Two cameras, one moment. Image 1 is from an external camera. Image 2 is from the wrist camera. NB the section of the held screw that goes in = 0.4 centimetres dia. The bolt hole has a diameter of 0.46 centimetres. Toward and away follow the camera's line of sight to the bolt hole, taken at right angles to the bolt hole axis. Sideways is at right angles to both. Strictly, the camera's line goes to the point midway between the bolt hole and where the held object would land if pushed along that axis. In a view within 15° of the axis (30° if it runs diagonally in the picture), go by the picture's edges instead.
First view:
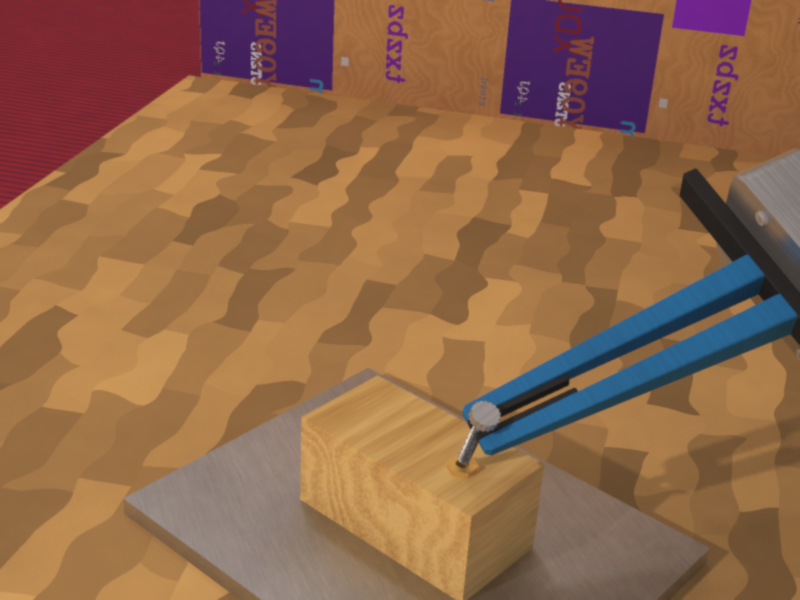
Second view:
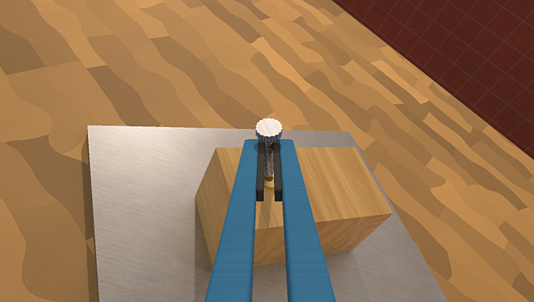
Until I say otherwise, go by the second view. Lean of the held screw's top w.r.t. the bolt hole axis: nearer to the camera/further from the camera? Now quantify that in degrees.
Nearer, 9 degrees
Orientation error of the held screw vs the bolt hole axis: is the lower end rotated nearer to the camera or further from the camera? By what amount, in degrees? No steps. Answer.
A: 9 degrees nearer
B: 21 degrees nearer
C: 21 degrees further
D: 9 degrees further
D
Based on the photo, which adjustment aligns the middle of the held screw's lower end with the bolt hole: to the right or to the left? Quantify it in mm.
Right, 0.5 mm
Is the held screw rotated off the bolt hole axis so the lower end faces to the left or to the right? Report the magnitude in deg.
Right, 20 degrees
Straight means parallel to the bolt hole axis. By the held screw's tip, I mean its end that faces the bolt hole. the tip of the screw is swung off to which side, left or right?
right
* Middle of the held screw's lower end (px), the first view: (463, 459)
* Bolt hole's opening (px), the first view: (462, 463)
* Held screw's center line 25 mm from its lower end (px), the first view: (485, 414)
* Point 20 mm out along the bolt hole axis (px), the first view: (467, 412)
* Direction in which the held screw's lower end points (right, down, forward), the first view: [-0.23, 0.65, 0.72]
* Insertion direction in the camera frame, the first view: [-0.05, 0.88, 0.48]
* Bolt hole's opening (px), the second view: (267, 176)
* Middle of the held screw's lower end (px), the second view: (268, 173)
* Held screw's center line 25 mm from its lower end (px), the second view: (268, 128)
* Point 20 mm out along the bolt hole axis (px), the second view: (287, 145)
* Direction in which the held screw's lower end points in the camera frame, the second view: [0.00, 0.69, 0.72]
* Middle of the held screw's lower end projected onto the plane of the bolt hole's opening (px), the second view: (266, 176)
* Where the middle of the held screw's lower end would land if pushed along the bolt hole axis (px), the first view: (463, 464)
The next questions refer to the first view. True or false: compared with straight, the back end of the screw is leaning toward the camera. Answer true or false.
true
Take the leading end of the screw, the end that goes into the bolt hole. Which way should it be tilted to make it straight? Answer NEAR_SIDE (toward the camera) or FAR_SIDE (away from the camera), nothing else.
NEAR_SIDE
